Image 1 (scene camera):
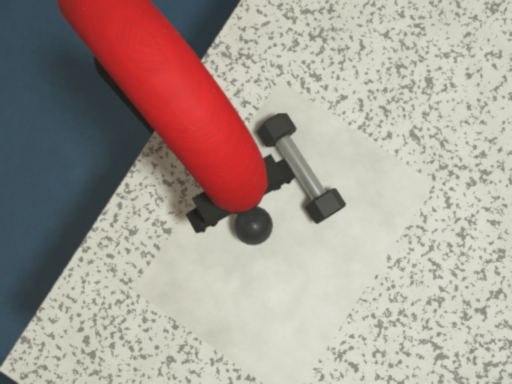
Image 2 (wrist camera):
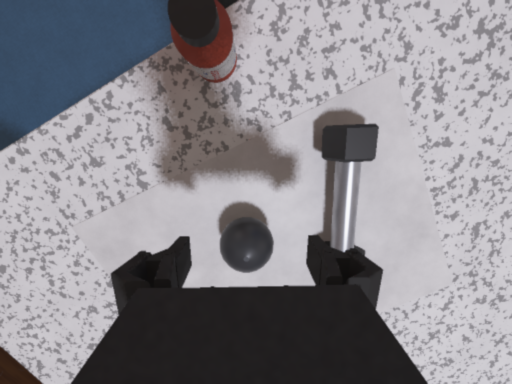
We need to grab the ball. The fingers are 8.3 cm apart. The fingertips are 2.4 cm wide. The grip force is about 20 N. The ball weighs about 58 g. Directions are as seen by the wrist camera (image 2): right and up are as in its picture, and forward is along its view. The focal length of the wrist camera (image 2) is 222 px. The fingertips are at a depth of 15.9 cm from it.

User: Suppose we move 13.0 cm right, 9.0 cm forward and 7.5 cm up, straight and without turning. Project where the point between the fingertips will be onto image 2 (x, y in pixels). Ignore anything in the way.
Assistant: (367, 162)

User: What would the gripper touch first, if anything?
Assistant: The dumbbell
